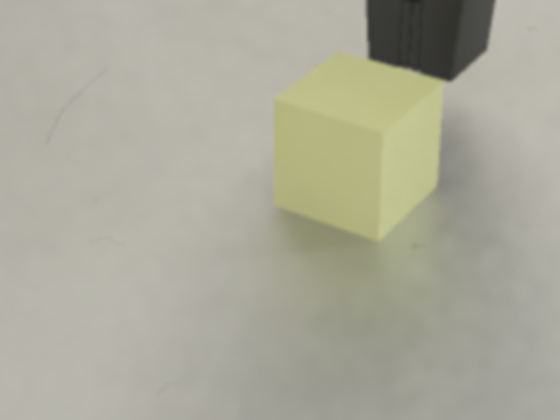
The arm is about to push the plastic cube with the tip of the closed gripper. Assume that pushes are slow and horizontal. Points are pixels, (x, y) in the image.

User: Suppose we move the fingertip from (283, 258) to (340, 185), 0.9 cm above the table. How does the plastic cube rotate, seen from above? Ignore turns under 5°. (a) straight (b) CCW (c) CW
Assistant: a
